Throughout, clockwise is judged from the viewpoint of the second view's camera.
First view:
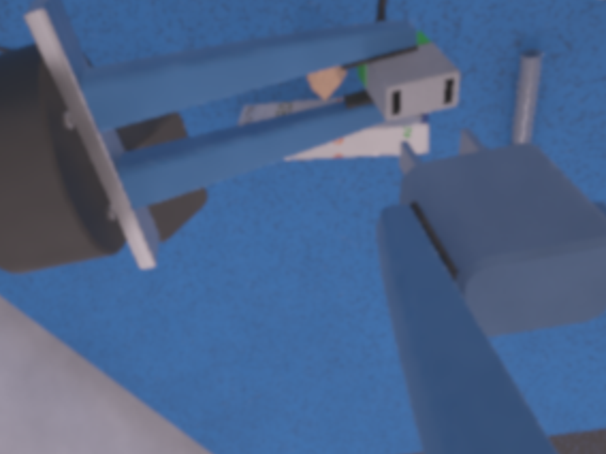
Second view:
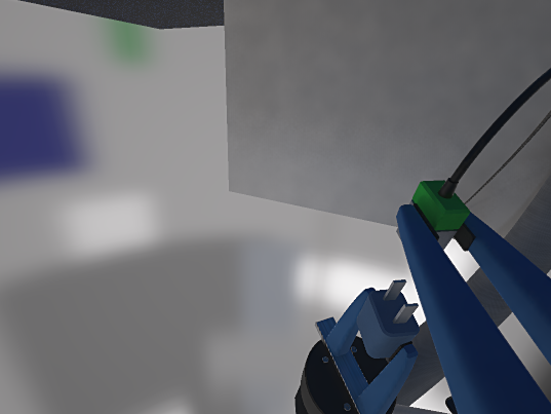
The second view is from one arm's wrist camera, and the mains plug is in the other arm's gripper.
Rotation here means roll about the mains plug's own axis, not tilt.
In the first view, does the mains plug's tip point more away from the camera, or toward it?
away
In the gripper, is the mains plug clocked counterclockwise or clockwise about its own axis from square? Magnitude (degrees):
clockwise, 13 deg
